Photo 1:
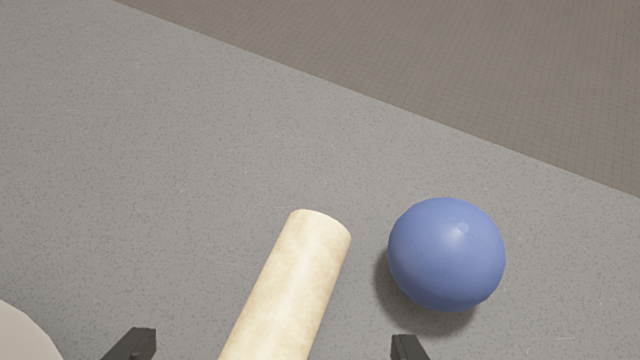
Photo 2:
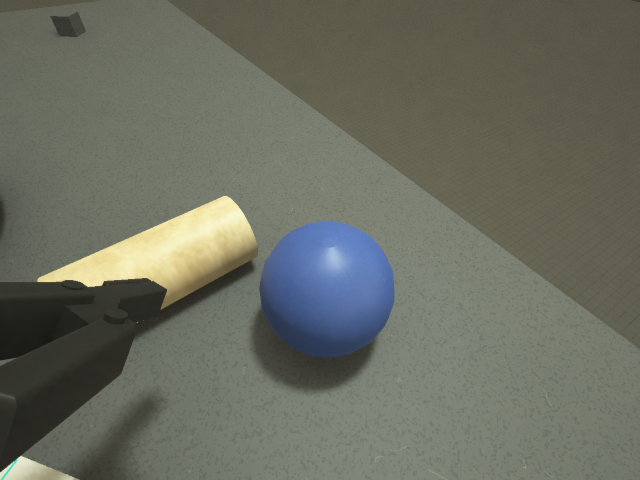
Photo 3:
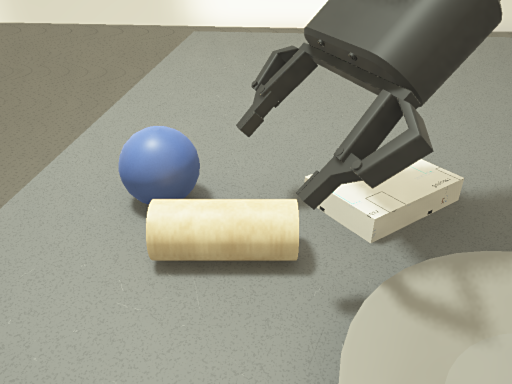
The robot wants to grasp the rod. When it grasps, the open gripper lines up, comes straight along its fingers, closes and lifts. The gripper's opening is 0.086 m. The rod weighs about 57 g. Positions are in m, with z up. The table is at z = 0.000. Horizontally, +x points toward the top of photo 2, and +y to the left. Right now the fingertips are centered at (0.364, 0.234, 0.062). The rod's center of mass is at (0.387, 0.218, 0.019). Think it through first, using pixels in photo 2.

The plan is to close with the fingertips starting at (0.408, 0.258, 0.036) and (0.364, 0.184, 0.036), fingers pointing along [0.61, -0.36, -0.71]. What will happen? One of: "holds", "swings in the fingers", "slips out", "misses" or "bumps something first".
Open fingertips: (81, 209) and (213, 282)
Their height above the table: 0.036 m
Way in: clear.
The fingers overlap it by 0.006 m from their tips.
They meet a corner or a slope.
That's too steep for friction to hold.
Answer: slips out
